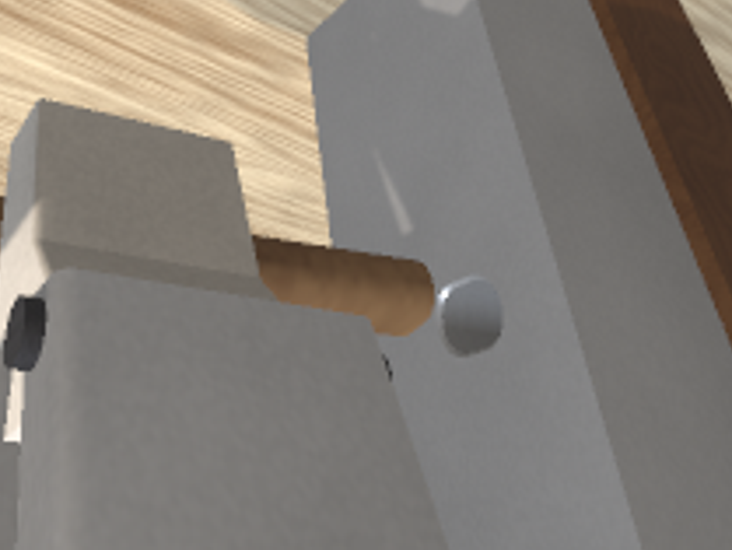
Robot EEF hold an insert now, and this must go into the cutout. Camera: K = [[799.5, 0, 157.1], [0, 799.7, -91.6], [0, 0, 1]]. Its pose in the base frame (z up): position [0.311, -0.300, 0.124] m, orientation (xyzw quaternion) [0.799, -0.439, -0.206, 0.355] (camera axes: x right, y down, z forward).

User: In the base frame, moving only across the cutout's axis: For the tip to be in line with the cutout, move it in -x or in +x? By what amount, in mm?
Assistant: 2.9 mm -x

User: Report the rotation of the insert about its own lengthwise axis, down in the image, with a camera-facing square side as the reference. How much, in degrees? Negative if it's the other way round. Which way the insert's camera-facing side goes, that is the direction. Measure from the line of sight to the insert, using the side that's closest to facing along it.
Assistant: -27

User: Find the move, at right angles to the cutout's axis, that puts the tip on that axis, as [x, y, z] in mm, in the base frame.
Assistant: [-2.9, -0.4, -0.1]

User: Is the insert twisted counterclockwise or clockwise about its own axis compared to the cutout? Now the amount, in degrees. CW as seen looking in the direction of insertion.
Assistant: 8° counterclockwise

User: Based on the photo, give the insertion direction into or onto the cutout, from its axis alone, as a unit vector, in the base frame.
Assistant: [0.15, -0.99, 0.00]

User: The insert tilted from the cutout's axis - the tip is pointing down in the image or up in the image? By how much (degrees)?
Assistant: 1° up

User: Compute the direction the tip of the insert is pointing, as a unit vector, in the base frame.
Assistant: [0.21, -0.98, 0.00]

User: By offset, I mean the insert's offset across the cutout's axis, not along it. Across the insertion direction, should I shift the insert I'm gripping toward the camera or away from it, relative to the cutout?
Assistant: I should shift it away from the camera.

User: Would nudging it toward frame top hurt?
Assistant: Yes

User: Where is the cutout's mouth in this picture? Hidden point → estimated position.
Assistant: [467, 315]

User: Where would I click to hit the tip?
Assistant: [408, 298]

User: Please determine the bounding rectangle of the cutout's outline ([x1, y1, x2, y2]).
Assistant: [439, 278, 499, 352]

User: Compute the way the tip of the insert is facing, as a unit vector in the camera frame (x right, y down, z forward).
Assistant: [0.94, 0.24, 0.24]

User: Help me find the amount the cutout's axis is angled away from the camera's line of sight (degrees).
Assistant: 49

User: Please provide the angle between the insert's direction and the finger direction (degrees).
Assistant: 91

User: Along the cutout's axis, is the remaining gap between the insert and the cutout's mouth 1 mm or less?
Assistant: No

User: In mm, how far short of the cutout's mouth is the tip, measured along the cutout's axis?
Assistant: 11.6 mm

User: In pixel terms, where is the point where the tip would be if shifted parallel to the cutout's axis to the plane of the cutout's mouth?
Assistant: [483, 310]

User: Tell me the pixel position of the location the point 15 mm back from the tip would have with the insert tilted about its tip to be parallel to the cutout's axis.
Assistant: [303, 281]
